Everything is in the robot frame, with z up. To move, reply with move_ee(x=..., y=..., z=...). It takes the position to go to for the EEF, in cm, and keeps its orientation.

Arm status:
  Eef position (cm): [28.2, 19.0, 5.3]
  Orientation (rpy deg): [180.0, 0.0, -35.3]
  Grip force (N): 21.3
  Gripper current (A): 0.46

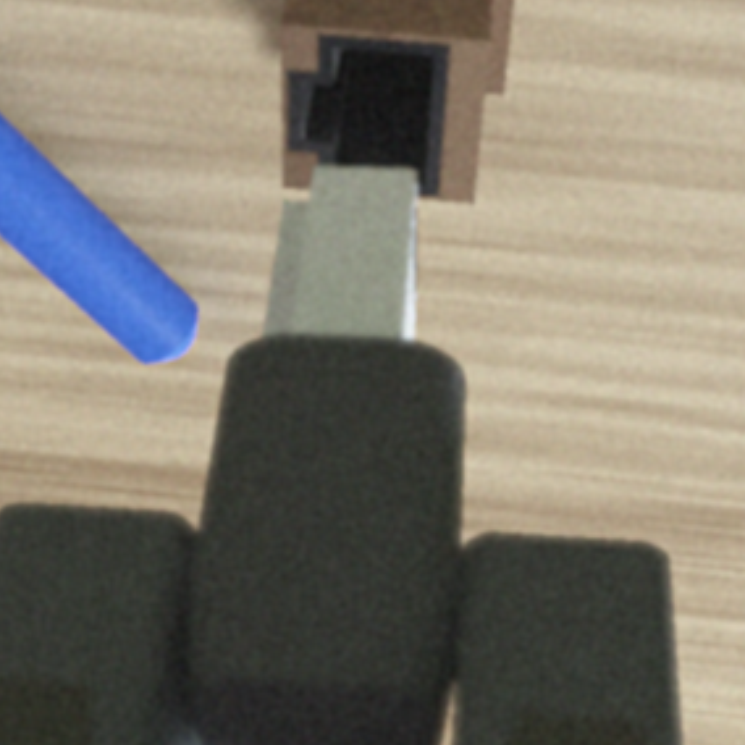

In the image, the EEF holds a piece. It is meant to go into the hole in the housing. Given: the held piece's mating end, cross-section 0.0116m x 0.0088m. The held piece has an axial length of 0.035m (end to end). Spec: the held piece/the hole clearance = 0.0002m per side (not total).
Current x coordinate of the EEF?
28.2 cm
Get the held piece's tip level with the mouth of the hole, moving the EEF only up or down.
move_ee(x=28.2, y=19.0, z=4.4)
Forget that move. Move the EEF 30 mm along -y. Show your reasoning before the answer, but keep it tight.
Now at [28.2, 19.0, 5.3]
Move by [0.0, -3.0, 0.0]
x: 28.2 + 0.0 = 28.2
y: 19.0 - 3.0 = 16.0
z: 5.3 + 0.0 = 5.3
So: move_ee(x=28.2, y=16.0, z=5.3)
